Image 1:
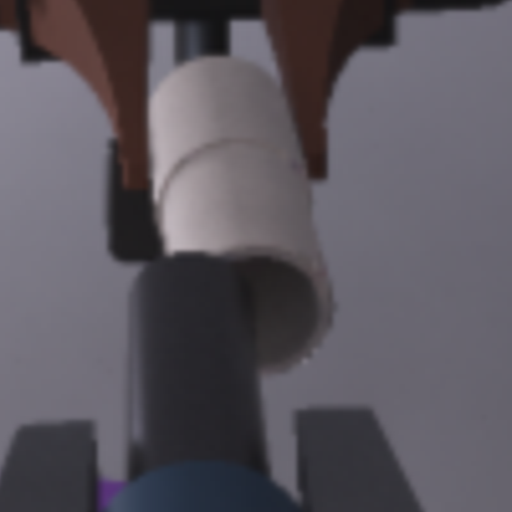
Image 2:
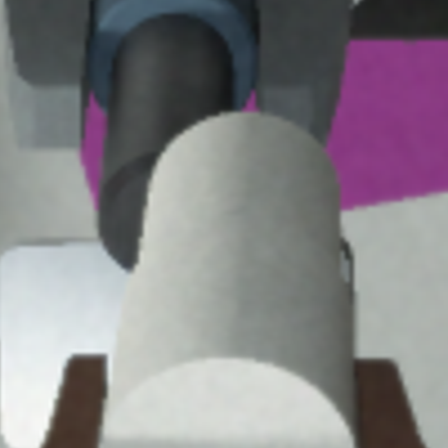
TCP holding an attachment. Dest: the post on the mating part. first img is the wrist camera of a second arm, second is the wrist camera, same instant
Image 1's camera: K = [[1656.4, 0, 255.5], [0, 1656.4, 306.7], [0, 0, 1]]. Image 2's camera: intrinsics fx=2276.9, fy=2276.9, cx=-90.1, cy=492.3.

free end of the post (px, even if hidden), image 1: [189, 298]
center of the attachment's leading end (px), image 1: [255, 313]
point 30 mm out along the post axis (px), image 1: [183, 176]
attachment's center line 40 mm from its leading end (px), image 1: [223, 150]
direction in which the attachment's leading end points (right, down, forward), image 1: [0.10, 0.52, -0.85]
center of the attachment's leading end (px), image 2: [244, 199]
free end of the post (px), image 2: [166, 223]
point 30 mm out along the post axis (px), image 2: [161, 370]
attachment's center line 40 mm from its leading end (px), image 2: [229, 416]
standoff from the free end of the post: 0.6 mm
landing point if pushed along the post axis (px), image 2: [244, 197]
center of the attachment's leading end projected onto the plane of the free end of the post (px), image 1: [255, 316]

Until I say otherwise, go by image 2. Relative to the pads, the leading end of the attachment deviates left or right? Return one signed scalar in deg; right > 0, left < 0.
2

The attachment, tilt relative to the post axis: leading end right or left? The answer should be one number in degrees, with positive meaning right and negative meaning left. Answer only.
2

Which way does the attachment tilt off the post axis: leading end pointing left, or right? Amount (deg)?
right, 2 degrees

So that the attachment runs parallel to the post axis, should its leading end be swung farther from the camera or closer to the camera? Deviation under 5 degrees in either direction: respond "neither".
neither

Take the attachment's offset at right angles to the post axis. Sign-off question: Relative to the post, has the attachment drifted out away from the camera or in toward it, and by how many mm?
In toward the camera, 2.4 mm

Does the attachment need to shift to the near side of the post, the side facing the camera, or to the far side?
far
